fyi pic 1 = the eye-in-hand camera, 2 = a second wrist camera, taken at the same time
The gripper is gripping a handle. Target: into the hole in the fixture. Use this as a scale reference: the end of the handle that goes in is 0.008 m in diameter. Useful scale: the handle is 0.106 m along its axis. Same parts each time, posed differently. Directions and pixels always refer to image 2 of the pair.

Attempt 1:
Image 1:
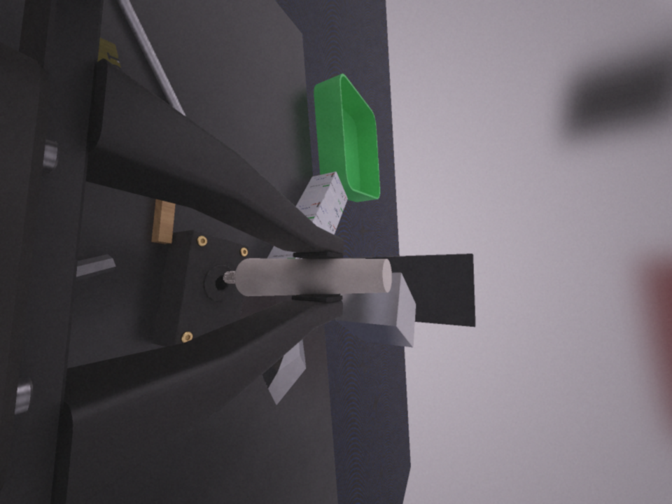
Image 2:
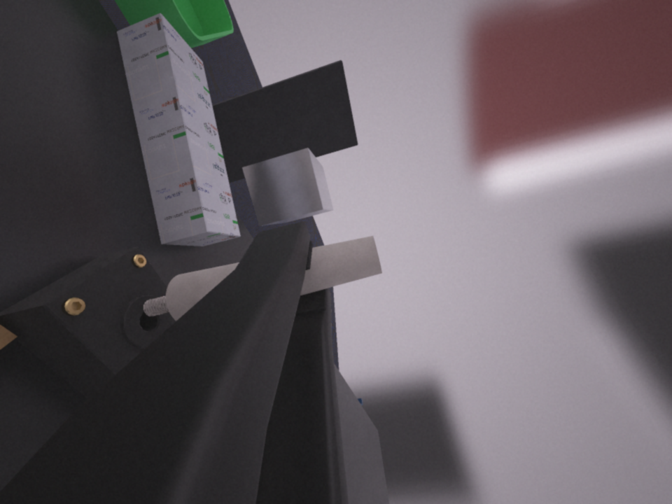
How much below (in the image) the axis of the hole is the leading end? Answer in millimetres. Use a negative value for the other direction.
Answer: -5.6

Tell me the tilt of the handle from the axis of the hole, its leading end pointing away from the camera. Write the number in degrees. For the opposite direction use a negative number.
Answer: 0.5

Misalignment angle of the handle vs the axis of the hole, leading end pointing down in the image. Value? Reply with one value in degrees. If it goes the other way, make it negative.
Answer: 0.6

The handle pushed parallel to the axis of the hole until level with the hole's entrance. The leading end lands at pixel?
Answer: (150, 308)

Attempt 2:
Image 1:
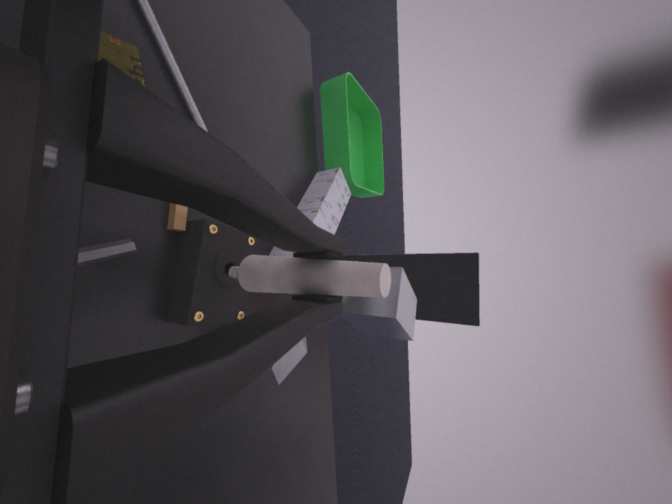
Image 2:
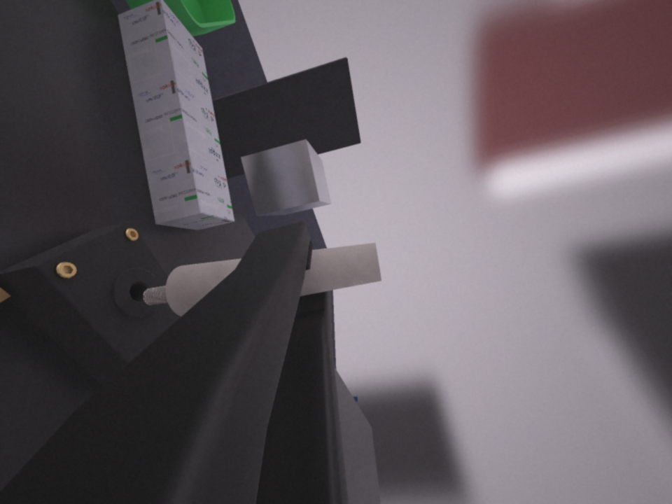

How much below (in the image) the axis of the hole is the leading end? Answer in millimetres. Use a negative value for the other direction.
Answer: 3.0

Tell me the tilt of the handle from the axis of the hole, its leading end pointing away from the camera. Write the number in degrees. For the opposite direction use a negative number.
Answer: 1.1

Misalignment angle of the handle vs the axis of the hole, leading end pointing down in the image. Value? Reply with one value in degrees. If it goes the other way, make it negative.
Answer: -2.0

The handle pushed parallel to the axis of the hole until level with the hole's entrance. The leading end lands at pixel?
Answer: (140, 298)

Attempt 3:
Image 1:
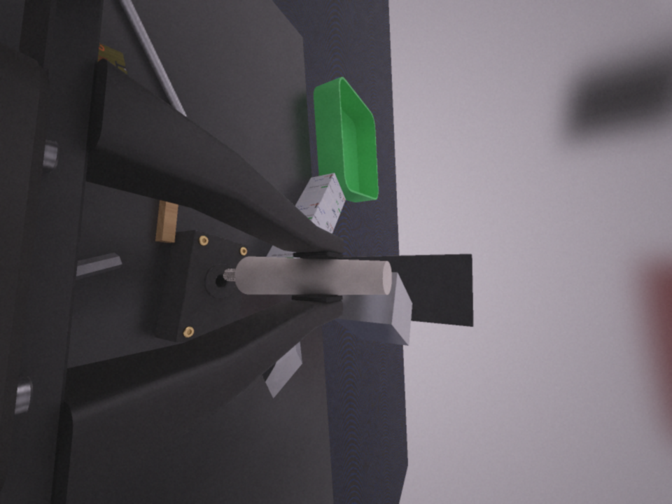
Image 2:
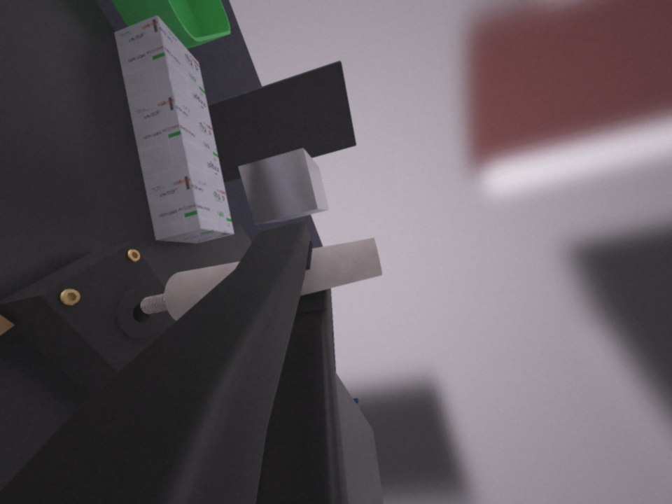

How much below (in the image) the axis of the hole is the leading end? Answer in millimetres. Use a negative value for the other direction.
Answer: -2.9

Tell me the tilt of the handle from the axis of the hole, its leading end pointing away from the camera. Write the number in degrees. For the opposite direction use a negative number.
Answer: 0.0

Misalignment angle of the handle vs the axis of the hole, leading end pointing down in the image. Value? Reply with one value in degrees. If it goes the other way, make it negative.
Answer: 0.0

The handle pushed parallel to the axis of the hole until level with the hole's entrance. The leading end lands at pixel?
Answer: (135, 308)

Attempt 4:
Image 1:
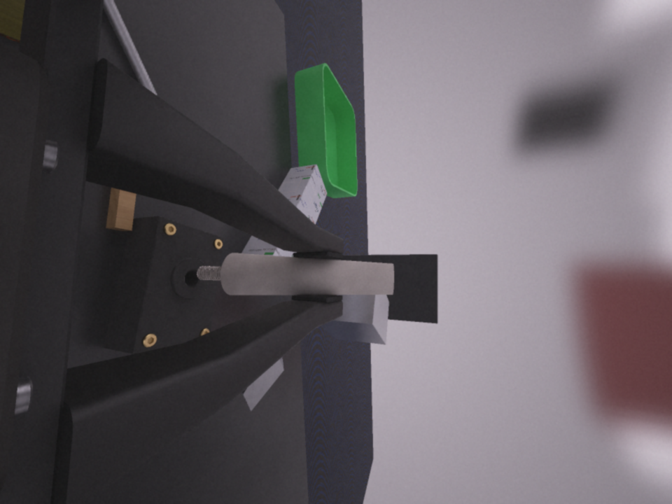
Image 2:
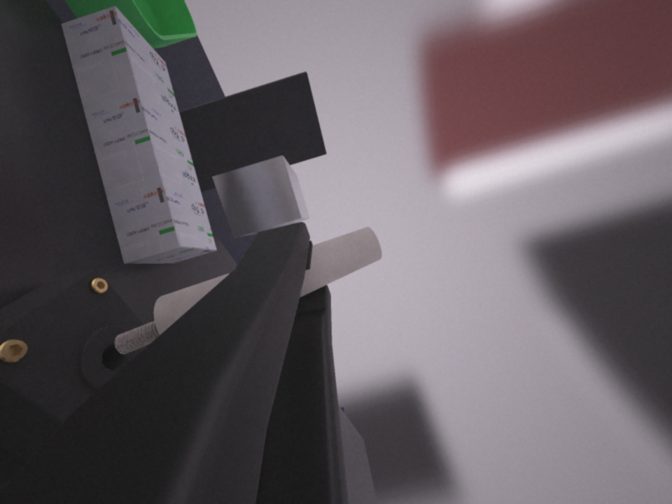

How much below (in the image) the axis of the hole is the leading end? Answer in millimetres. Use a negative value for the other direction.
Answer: -3.7

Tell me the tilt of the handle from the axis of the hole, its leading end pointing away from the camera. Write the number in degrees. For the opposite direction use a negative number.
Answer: -8.9

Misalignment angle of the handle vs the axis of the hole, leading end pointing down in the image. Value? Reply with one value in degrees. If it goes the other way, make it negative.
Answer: 6.9

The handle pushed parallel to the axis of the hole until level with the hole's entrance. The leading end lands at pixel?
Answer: (112, 347)

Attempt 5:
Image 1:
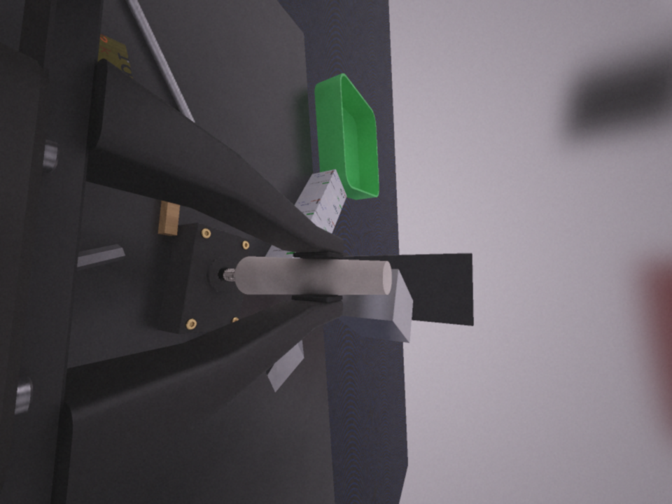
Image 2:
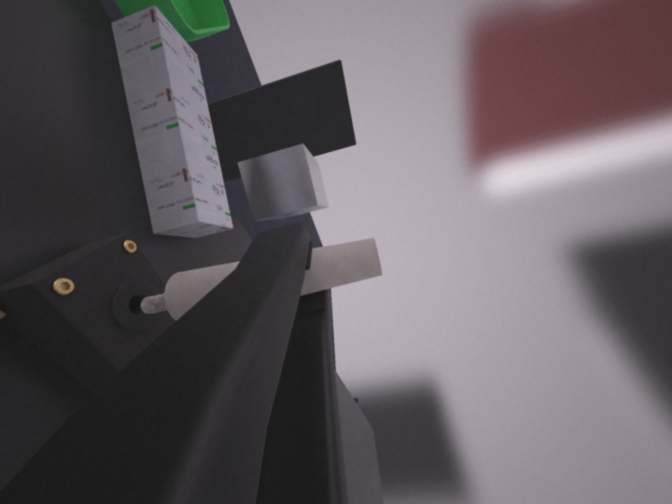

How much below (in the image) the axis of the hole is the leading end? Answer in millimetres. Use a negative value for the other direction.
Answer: 1.1

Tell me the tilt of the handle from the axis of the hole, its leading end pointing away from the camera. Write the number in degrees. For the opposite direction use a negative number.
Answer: 0.0

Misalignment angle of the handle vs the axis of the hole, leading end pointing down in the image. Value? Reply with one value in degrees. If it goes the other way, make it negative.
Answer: 0.0

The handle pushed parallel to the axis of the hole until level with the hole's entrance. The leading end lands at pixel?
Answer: (138, 307)

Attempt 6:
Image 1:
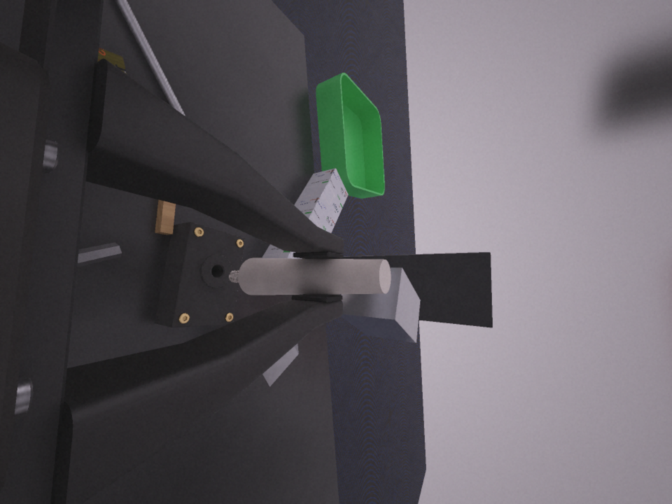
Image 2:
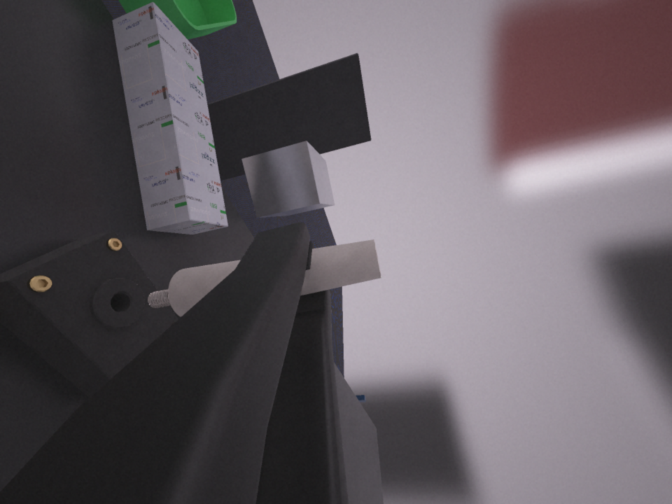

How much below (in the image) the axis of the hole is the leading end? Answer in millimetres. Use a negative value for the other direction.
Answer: 1.6

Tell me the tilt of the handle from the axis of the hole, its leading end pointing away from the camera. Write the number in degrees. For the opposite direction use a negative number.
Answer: 0.5

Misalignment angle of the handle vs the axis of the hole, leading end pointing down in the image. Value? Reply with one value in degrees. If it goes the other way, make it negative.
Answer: 0.7

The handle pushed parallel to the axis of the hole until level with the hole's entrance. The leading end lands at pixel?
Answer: (129, 304)
